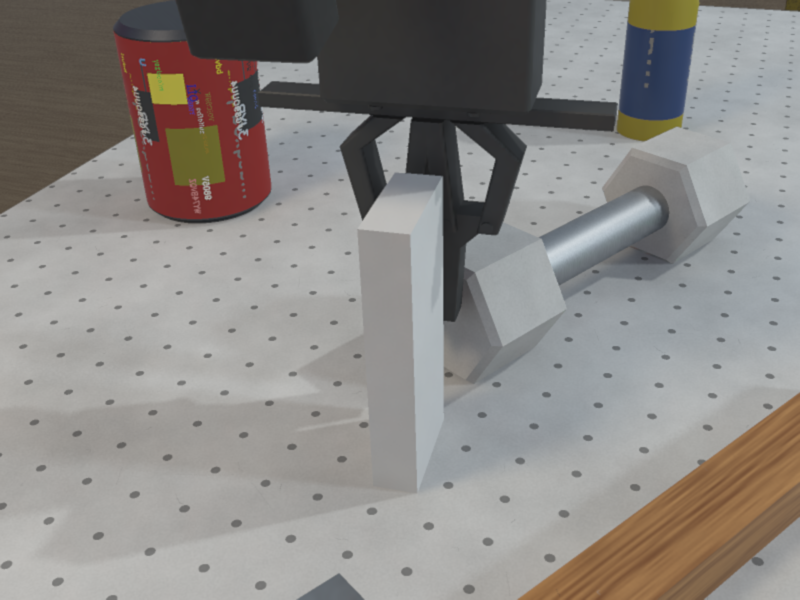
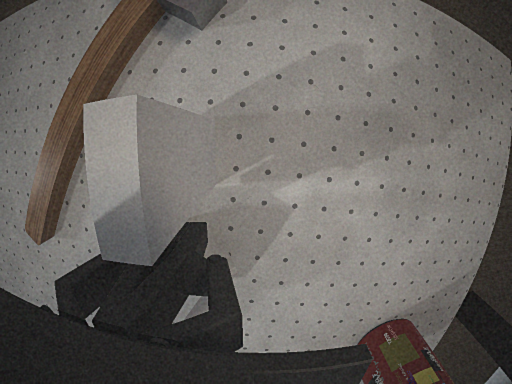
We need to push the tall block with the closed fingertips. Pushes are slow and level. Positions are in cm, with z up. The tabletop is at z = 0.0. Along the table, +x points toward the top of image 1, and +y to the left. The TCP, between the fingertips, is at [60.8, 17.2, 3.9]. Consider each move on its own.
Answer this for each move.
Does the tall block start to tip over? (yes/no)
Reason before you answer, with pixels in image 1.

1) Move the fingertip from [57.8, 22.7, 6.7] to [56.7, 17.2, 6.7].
Center of mass: [406, 337]
Path: [282, 293] to [439, 305]
The push is 6.7 cm up, and the edge of the base is 0.9 cm past the center of mass.
Tipping takes table friction over about 0.1, and most tables have more.
Answer: yes

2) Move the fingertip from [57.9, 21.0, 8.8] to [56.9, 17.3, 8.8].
Center of mass: [406, 337]
Path: [326, 237] to [435, 248]
The push is 8.8 cm up, and the edge of the base is 0.9 cm past the center of mass.
Tipping takes table friction over about 0.1, and most tables have more.
Answer: yes
